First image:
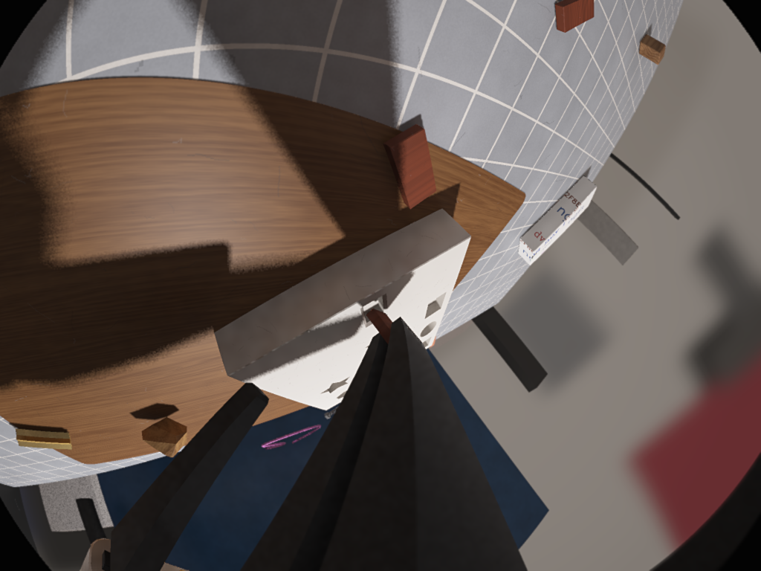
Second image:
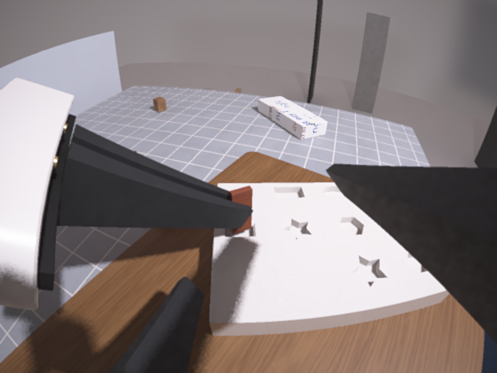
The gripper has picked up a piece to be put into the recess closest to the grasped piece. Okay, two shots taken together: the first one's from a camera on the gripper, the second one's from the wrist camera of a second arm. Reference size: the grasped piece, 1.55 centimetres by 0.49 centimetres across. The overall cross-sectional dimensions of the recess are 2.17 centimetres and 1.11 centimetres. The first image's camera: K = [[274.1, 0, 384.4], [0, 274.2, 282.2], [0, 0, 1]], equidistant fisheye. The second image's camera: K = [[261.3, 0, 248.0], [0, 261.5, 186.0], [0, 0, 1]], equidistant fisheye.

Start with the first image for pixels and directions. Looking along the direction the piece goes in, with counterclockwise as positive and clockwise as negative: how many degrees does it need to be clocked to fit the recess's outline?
-25°
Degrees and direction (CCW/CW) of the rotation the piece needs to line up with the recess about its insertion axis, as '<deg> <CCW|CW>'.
25 CW
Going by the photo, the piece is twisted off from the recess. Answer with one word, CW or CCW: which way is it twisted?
CCW
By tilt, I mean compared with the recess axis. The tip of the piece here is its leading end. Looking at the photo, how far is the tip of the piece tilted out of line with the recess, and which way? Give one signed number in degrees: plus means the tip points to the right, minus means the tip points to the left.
-3°
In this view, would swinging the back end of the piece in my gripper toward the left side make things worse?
No
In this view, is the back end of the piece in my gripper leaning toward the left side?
No
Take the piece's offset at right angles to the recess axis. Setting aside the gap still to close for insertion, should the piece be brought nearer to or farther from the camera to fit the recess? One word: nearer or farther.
nearer
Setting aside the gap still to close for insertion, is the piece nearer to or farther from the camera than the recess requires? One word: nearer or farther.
farther
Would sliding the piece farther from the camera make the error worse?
Yes
